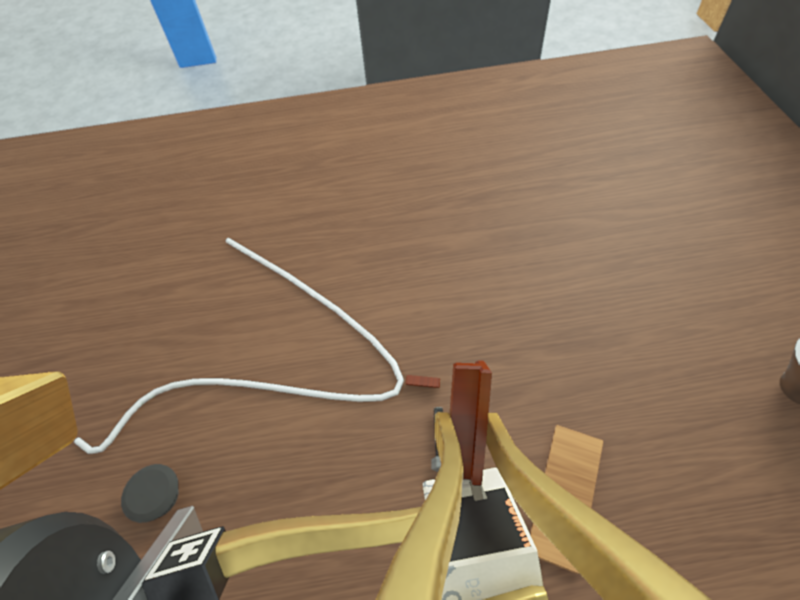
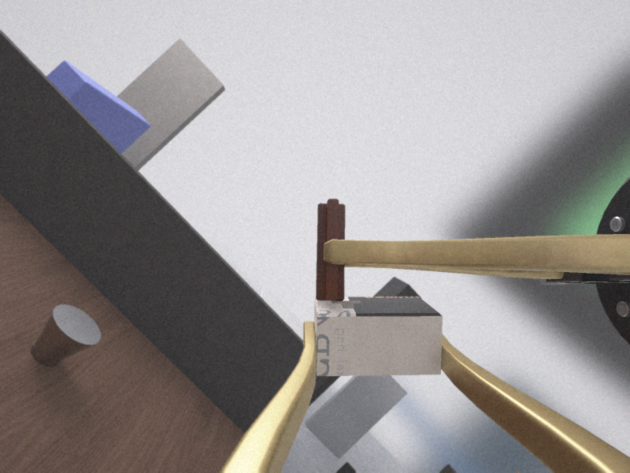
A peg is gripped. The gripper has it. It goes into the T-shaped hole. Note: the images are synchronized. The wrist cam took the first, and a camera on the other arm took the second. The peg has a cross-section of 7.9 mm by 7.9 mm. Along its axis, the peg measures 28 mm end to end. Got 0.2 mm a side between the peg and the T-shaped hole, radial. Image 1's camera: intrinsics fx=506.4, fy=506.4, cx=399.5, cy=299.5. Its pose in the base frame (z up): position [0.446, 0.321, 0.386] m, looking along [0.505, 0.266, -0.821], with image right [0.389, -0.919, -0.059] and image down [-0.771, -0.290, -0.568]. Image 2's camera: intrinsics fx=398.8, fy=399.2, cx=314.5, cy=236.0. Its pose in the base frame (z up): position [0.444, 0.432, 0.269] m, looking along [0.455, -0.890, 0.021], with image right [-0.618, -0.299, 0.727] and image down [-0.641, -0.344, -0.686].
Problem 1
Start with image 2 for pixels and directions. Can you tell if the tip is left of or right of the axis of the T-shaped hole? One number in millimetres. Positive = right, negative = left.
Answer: -4.7

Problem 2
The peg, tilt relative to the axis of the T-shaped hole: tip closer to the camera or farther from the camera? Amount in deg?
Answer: 14° closer
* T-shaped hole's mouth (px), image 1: (465, 492)
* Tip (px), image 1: (462, 477)
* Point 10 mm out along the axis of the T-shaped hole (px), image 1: (458, 451)
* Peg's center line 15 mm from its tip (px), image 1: (467, 417)
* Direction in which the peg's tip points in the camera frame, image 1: [-0.05, 0.98, 0.17]
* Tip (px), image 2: (330, 300)
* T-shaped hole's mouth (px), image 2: (347, 304)
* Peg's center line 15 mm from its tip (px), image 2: (331, 246)
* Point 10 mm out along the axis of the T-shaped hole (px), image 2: (348, 268)
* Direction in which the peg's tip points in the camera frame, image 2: [-0.02, 0.99, -0.16]
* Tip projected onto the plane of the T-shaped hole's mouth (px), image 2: (330, 304)
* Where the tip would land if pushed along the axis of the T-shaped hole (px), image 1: (463, 481)

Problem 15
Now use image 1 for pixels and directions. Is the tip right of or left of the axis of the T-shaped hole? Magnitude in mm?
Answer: 0.1 mm left
